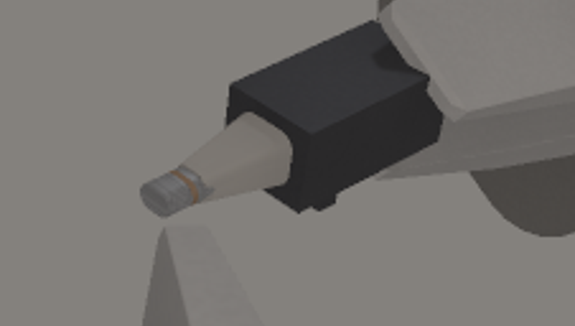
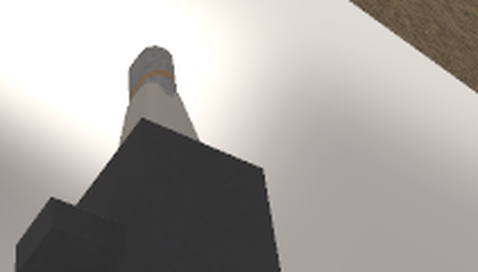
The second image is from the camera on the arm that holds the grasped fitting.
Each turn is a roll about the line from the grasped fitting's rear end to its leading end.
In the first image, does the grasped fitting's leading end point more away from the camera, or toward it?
Toward

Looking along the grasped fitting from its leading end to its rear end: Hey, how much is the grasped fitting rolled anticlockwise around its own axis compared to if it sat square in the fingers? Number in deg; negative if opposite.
31.8

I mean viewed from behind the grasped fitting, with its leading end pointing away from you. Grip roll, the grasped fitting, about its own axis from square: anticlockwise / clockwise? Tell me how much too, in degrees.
31.8° clockwise

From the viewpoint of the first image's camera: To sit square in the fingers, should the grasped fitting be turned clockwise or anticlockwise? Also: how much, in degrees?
31.8° clockwise

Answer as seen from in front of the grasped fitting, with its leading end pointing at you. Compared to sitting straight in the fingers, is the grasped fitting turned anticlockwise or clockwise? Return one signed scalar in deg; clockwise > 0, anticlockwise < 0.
-31.8
